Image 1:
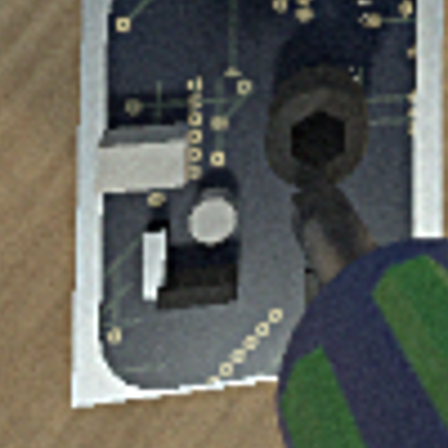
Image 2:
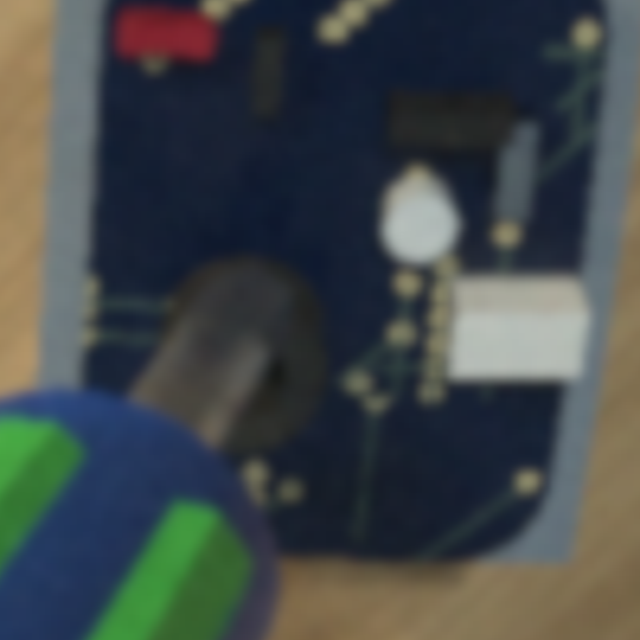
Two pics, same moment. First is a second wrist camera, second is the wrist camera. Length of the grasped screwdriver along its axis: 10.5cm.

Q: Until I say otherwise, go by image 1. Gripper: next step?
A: Swing the grasped screwdriver's back end 13 degrees left, pivoting on its tip. Move the grasped screwdriver 8 mm toward the camera. Then guide it straight in.
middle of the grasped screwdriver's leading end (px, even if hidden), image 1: (315, 204)
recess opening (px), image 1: (318, 139)
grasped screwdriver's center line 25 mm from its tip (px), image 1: (362, 291)
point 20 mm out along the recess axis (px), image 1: (316, 199)
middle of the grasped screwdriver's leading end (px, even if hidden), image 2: (250, 304)
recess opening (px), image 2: (240, 383)
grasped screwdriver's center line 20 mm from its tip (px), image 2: (180, 416)
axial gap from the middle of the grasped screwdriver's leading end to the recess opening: 2 mm
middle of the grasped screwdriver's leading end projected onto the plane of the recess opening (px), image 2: (250, 295)
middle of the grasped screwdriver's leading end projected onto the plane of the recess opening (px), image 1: (315, 199)

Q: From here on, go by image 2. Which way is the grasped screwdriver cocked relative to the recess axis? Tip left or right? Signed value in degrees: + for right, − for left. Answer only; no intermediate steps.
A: 13

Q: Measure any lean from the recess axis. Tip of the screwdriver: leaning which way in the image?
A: Right
